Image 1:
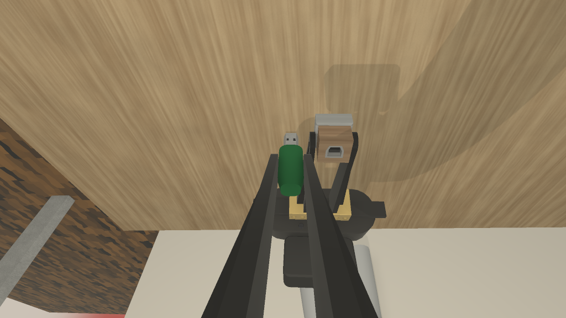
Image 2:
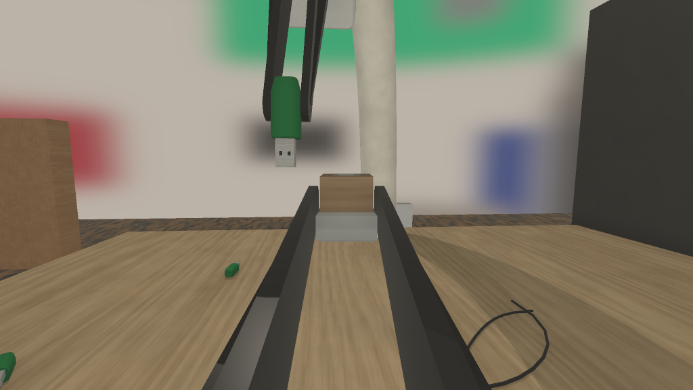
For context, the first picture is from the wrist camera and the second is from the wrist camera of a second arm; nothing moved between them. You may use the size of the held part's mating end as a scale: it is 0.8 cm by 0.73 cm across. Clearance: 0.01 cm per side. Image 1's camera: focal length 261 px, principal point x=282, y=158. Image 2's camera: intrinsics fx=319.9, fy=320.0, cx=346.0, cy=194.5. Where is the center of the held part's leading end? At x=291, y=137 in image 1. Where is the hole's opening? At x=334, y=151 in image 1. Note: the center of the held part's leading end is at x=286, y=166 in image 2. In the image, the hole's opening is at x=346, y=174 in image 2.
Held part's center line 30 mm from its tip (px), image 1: x=290, y=179
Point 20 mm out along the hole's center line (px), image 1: x=338, y=178
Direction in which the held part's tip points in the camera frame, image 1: [0.03, -0.71, 0.71]
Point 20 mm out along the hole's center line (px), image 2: x=346, y=122
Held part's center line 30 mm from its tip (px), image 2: x=286, y=95
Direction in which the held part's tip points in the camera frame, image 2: [-0.02, 1.00, 0.10]
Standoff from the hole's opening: 2.6 mm
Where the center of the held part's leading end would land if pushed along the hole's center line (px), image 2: x=286, y=173
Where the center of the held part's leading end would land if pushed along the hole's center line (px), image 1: x=291, y=134
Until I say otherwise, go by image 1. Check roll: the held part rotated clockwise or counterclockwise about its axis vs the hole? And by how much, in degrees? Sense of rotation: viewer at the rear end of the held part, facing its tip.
Clockwise, 1°
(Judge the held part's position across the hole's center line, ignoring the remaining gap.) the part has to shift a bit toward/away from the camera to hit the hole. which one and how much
away, 15.7 mm
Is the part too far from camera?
No
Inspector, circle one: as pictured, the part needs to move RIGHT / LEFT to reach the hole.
Right
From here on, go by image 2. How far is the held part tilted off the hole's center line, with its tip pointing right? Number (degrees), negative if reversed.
-1
